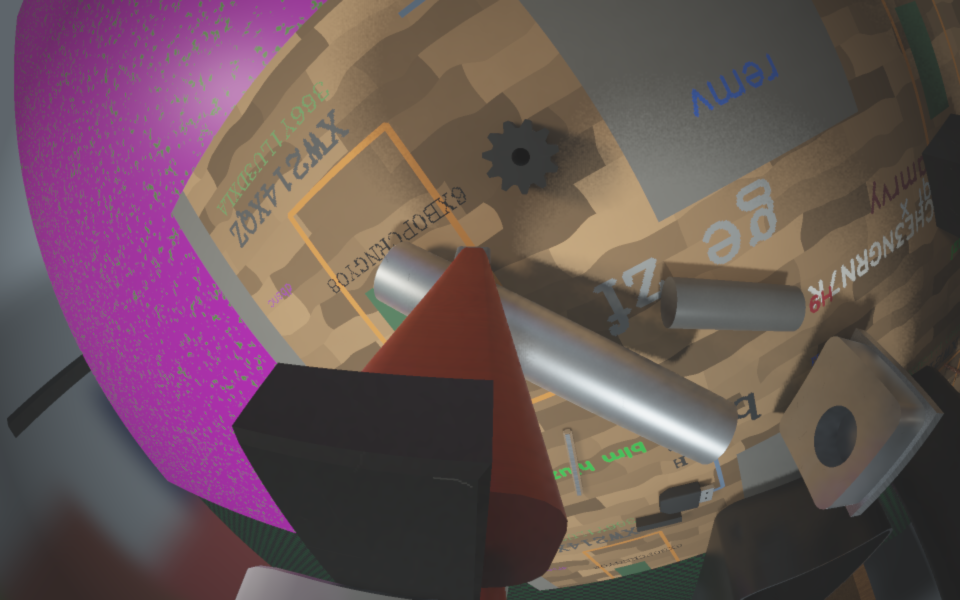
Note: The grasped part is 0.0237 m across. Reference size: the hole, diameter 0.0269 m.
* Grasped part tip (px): [716, 432]
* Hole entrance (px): [834, 436]
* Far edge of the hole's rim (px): [814, 436]
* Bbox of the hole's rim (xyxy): [813, 405, 857, 467]
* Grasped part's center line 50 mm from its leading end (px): [595, 373]
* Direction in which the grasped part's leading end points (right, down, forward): [0.87, 0.44, -0.22]
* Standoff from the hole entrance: 71 mm
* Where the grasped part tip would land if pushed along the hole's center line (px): [834, 438]
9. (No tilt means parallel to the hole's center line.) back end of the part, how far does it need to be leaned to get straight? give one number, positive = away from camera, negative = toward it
-3.3°
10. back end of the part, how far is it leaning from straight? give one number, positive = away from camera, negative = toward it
+3.3°
